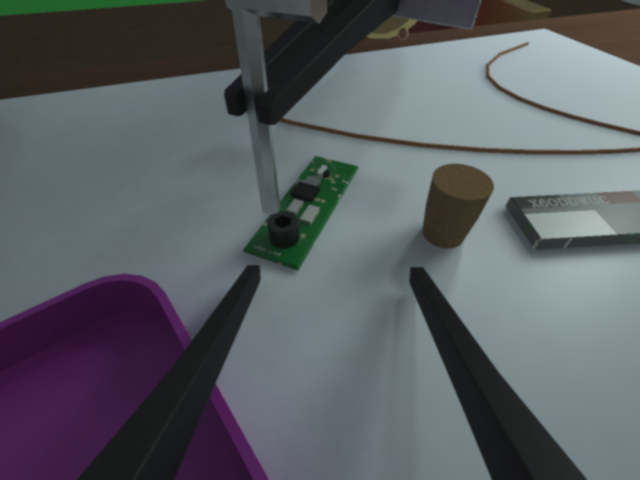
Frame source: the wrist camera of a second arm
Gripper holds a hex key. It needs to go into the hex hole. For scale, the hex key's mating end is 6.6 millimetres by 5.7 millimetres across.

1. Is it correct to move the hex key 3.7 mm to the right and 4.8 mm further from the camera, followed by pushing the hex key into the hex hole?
No. Swing the hex key's back end 6° nearer to the camera, pivoting on its lower end. Turn it 13° anticlockwise, as seen from its back end. Then make that move, and push it straight in.

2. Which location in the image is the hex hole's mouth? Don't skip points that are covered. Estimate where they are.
x=282, y=221

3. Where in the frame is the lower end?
x=271, y=210

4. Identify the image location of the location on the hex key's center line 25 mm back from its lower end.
x=262, y=143

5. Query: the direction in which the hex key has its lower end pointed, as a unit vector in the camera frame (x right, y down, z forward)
[0.01, 0.75, 0.66]

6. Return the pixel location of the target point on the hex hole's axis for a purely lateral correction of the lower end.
x=280, y=200

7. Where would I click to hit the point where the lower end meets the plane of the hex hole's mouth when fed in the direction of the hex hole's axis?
x=274, y=231
